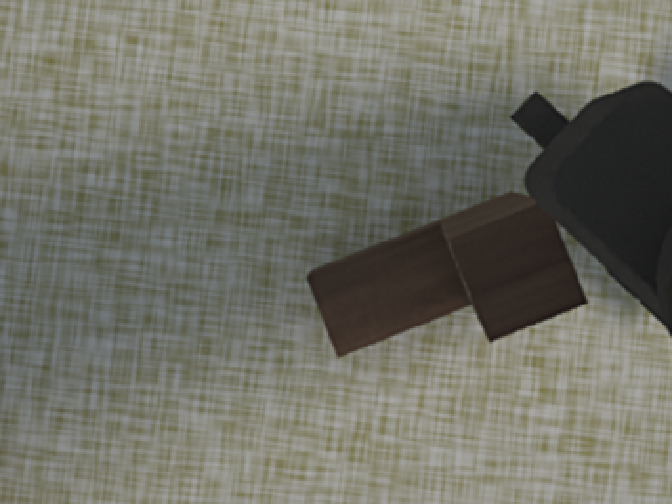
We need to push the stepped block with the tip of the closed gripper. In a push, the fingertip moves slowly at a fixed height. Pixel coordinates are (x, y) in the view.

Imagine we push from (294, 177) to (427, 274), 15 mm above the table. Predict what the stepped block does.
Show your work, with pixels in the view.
In the view, it goes mostly right.
The center of mass is at (465, 265). Projected to the push's height, it's at (462, 260).
The push's line passes below the center of mass.
Pushing right, below the center of mass, turns it counterclockwise.
Answer: It slides, and turns counterclockwise by about 25° (seen from above).
